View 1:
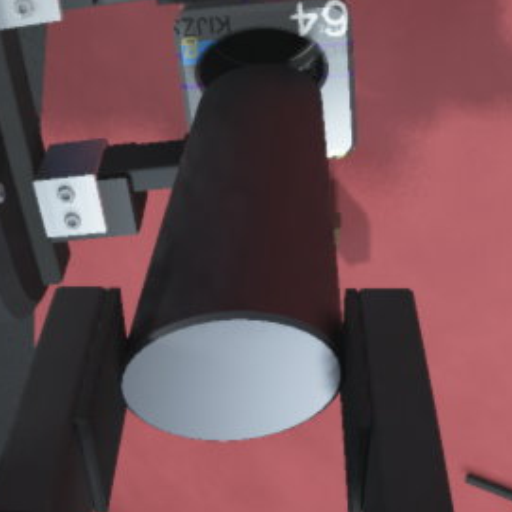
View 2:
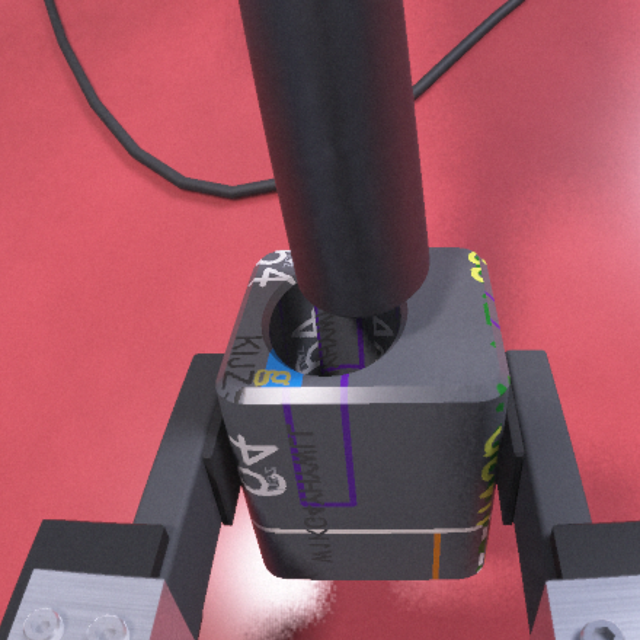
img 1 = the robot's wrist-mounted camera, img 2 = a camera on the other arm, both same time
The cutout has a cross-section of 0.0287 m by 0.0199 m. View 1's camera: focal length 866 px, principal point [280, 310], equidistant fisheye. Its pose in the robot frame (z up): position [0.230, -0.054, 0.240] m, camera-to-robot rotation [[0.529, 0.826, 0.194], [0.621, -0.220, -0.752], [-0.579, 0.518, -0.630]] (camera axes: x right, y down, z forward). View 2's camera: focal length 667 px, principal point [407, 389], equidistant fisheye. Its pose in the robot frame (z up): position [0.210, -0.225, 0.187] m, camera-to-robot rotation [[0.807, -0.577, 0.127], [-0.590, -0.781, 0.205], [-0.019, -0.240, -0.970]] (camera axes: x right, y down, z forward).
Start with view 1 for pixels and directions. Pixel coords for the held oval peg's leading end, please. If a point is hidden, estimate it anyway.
[259, 104]
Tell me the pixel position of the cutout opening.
[261, 71]
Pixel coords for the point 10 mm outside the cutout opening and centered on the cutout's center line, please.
[260, 88]
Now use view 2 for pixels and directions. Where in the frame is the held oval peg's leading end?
[363, 265]
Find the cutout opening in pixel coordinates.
[334, 311]
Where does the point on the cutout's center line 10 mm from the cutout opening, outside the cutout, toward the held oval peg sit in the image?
[330, 253]
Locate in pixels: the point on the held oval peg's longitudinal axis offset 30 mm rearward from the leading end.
[330, 58]
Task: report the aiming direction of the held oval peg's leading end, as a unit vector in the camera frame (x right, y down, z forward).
[0.10, 0.75, 0.65]
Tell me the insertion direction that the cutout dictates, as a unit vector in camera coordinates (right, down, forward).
[0.00, 0.76, 0.65]
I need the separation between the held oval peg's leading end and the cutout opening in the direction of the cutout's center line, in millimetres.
8 mm
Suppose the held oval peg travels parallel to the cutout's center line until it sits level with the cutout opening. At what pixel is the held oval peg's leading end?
[365, 313]
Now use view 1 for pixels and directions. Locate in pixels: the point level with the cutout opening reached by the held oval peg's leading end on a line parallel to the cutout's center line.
[260, 89]
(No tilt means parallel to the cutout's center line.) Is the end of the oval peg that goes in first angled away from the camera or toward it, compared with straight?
away
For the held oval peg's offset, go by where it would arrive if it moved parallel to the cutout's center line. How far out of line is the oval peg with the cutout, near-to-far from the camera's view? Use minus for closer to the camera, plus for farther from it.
+5 mm
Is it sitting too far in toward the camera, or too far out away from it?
Too far out away from it
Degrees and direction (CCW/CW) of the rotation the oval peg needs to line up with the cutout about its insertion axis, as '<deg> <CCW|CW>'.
5.0 CW
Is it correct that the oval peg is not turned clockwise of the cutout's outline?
Yes
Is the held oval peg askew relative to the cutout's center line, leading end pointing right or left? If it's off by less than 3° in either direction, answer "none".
none
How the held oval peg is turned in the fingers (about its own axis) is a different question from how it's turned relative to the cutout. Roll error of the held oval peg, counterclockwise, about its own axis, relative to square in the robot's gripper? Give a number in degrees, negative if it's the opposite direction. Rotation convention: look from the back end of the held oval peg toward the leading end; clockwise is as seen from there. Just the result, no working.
10.0
